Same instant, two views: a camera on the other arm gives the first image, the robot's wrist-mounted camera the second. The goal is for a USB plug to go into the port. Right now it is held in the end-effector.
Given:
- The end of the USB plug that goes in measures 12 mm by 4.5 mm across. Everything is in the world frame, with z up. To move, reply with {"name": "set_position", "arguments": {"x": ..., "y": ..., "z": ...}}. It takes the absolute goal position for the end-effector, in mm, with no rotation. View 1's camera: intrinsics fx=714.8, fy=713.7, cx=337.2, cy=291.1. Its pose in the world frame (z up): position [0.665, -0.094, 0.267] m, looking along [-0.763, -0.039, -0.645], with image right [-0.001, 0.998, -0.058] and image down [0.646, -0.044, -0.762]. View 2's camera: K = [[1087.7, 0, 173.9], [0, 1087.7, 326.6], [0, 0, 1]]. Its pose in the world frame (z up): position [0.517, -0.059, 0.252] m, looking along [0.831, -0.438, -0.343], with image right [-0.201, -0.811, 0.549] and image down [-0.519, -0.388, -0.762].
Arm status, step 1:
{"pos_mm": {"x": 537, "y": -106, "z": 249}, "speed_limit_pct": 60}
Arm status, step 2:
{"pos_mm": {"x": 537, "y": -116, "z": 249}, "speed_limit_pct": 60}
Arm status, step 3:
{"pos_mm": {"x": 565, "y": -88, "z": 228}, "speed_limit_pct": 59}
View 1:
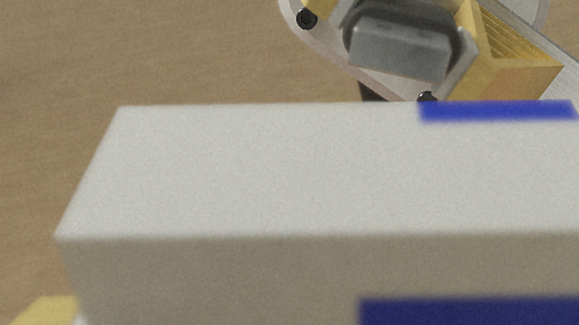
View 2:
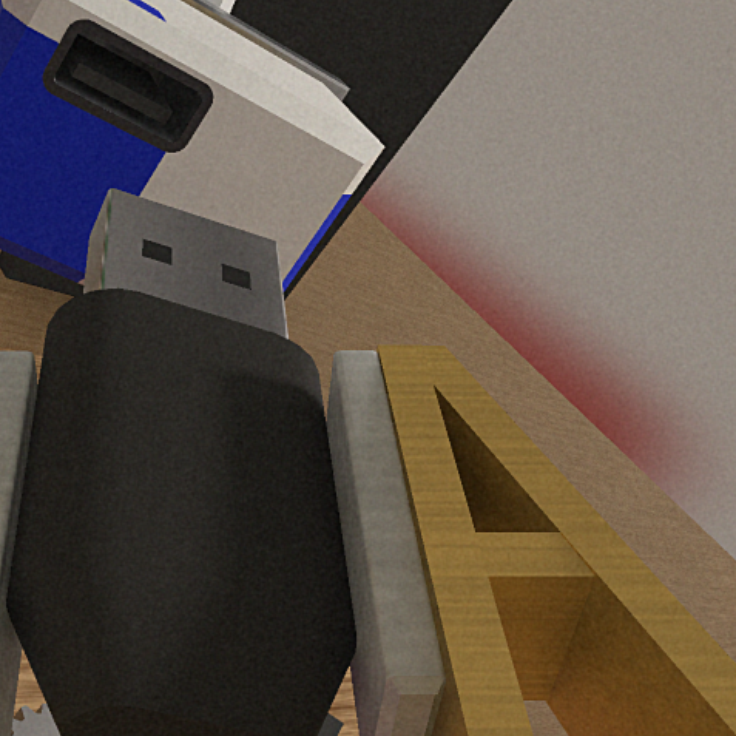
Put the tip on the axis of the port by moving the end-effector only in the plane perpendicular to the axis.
{"name": "set_position", "arguments": {"x": 565, "y": -88, "z": 230}}
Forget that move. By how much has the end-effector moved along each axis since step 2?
{"x": 28, "y": 28, "z": -21}
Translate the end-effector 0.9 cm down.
{"name": "set_position", "arguments": {"x": 565, "y": -88, "z": 219}}
